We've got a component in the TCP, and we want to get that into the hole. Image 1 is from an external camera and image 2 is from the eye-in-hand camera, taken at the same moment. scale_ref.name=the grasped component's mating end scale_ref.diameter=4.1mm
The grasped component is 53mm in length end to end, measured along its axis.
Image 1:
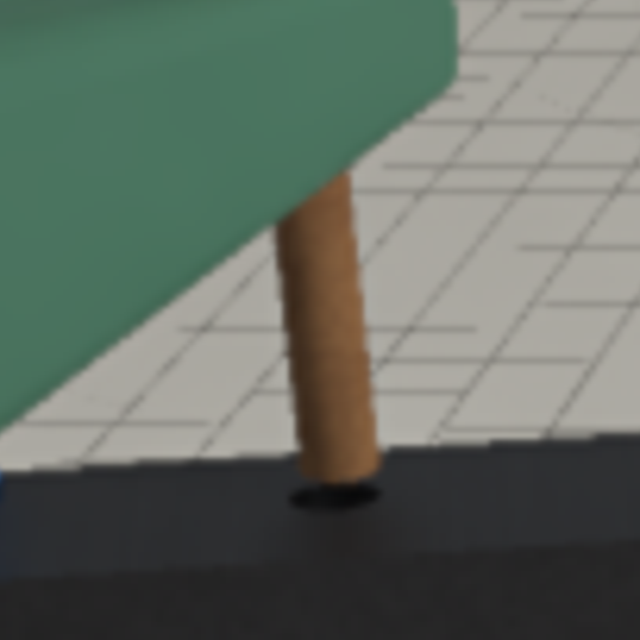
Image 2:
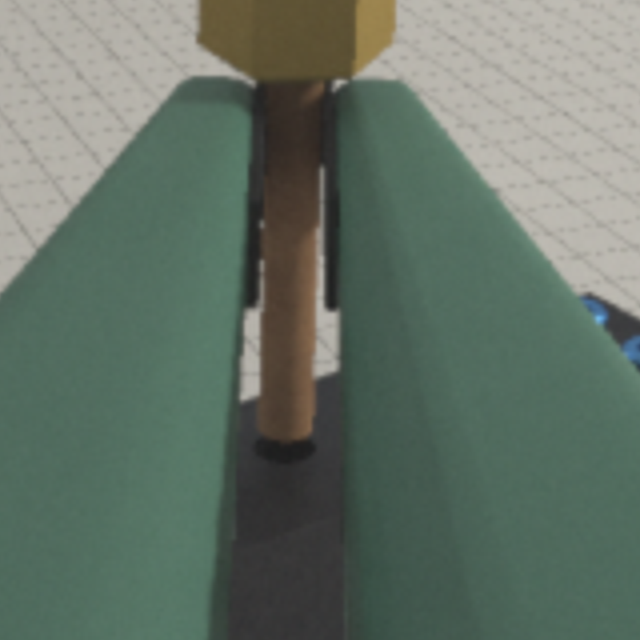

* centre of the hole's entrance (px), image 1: [334, 496]
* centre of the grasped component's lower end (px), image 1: [339, 466]
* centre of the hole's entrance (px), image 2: [284, 447]
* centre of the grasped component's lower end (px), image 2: [285, 425]
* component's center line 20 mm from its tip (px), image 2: [292, 183]
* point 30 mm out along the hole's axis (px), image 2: [289, 65]
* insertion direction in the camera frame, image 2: [-0.02, 0.98, 0.20]
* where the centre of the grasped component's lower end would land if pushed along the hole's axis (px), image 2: [285, 443]
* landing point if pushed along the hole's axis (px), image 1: [341, 493]

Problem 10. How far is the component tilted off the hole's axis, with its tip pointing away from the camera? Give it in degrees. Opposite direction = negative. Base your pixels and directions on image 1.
+4

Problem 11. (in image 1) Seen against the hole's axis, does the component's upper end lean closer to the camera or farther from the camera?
closer

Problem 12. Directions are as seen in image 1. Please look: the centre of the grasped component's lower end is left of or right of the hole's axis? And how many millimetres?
0.4 mm right

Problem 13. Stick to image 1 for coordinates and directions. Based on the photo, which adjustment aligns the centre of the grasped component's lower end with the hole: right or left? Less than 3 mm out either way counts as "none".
none

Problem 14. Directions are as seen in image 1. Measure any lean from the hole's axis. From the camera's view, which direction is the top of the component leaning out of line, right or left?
Left

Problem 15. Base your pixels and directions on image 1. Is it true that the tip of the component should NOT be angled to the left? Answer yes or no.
no

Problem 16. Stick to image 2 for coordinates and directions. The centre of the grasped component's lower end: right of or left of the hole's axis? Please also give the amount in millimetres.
0.1 mm right

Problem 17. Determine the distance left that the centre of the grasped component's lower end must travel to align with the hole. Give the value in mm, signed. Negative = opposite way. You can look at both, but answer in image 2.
+0.1
